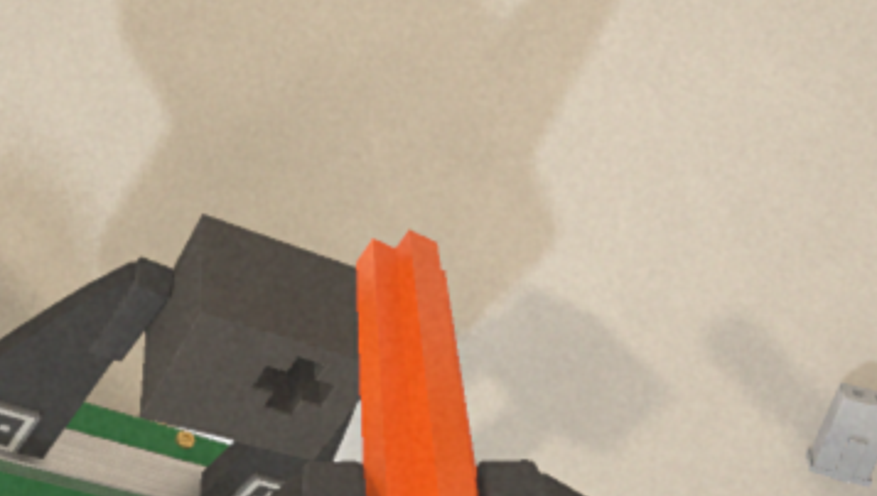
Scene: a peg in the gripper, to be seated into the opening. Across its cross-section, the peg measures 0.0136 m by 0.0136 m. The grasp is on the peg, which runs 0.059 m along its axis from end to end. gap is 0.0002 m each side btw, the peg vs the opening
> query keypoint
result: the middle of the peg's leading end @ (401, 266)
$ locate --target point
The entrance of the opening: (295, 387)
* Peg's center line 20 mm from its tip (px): (408, 348)
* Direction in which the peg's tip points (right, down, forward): [-0.02, -0.60, 0.80]
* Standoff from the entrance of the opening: 3.2 mm
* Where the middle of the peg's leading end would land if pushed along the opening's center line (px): (398, 253)
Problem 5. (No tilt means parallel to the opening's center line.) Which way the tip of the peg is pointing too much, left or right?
It points too much to the right.
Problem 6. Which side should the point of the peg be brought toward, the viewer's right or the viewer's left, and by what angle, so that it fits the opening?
The viewer's left, 6°
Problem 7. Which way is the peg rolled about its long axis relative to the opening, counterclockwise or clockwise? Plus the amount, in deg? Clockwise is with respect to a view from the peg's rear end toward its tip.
0°
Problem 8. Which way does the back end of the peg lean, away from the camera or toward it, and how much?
Toward the camera, 4 degrees.
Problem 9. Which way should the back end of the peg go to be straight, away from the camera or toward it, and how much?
Away from the camera, 4 degrees.
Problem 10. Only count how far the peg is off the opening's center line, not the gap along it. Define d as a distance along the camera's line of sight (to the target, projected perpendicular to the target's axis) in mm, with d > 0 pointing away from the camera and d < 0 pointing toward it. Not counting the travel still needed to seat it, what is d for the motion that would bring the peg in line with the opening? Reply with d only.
27.5
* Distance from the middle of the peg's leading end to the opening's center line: 34.7 mm
